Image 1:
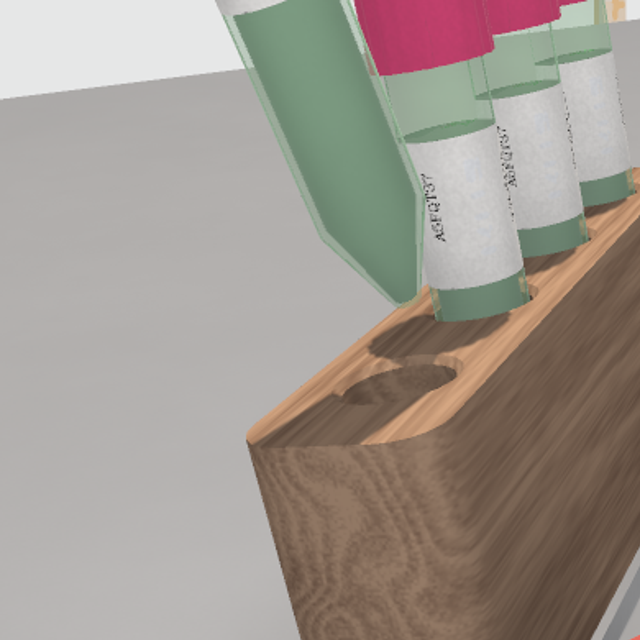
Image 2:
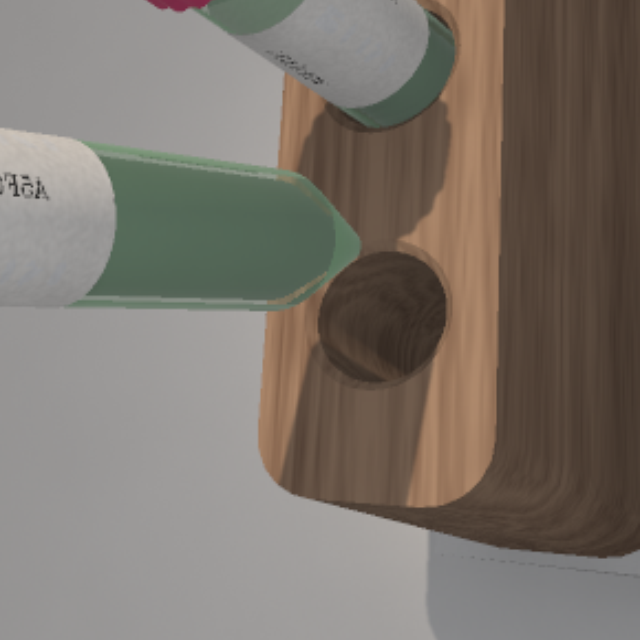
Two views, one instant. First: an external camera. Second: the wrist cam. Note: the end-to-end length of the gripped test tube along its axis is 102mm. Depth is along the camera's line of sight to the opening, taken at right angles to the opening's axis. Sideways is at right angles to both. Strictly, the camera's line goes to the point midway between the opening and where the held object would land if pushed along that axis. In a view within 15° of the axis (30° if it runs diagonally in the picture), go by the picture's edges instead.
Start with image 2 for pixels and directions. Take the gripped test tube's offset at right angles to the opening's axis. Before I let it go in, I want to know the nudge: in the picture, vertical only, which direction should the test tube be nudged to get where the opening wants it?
Down

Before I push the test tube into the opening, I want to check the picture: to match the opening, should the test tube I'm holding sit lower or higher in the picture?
lower

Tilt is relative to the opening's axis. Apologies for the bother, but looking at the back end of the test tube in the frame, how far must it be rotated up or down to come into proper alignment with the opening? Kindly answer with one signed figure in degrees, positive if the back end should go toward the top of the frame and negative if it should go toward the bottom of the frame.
+13°

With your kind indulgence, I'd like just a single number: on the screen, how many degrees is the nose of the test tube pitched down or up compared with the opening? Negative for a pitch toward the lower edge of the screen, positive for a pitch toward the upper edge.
+13°

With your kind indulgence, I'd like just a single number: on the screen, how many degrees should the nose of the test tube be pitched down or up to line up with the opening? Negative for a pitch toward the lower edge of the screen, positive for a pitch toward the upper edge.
-13°
